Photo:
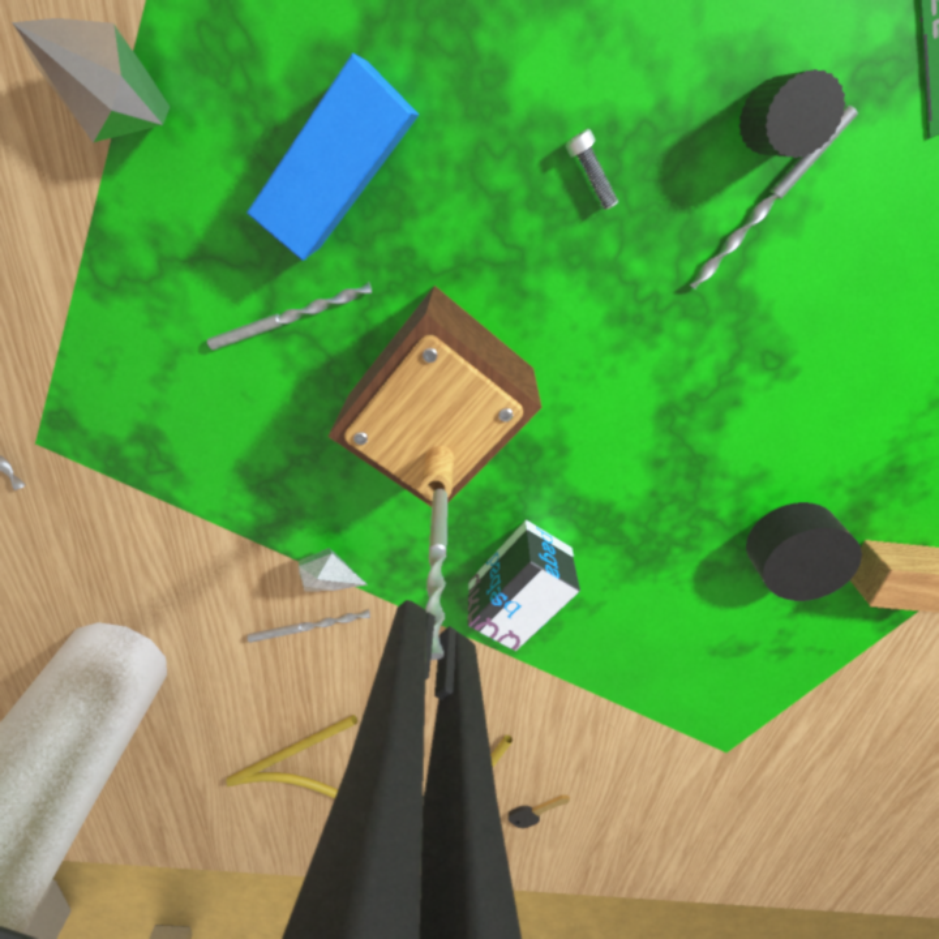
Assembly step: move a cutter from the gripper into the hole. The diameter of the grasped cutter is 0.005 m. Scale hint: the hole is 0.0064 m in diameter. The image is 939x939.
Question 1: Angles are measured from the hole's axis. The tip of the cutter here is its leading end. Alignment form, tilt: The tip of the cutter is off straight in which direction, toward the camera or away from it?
The tip is off straight by 1.8° away from the camera.
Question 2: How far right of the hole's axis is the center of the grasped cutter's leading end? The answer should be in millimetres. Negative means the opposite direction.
1.6
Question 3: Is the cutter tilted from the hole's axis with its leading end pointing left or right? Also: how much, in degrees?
Left, 2.1°
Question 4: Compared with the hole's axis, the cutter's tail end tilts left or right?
Right
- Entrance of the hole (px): (436, 488)
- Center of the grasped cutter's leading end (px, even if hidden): (440, 494)
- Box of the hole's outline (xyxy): [426, 480, 445, 496]
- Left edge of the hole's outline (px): (426, 487)
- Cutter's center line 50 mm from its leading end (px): (435, 593)
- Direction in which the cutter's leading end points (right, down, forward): [-0.02, -0.48, 0.88]
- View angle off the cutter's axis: 31.2°
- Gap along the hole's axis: 3.6 mm
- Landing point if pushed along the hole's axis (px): (440, 488)
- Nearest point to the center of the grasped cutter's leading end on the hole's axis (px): (435, 494)
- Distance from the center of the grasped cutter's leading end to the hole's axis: 1.6 mm
